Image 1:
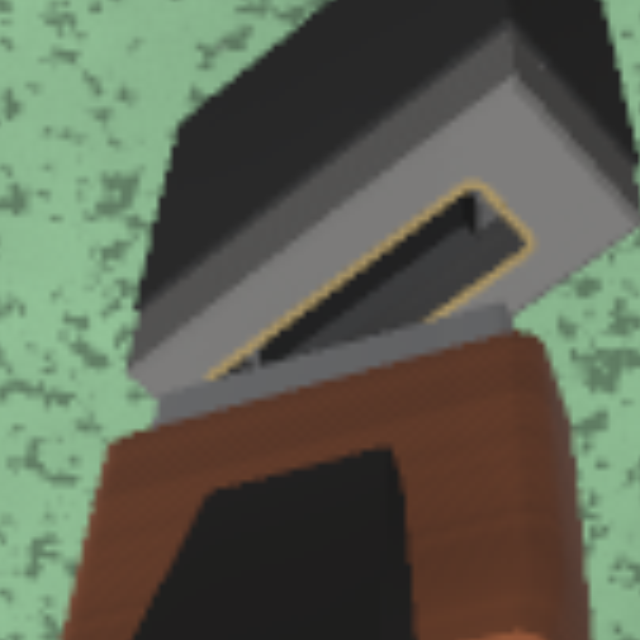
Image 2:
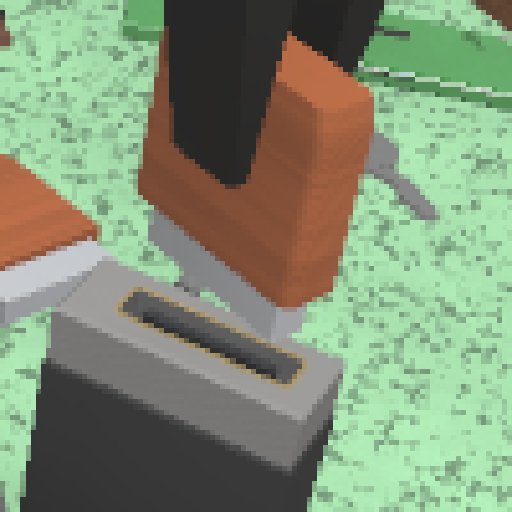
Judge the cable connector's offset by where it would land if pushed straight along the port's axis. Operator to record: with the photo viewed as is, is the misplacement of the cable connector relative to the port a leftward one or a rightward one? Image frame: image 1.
Leftward

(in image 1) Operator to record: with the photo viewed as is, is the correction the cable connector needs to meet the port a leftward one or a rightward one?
Rightward

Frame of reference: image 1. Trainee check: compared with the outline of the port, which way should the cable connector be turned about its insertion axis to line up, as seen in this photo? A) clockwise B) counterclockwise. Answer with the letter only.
B

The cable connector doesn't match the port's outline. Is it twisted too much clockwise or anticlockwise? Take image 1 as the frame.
clockwise
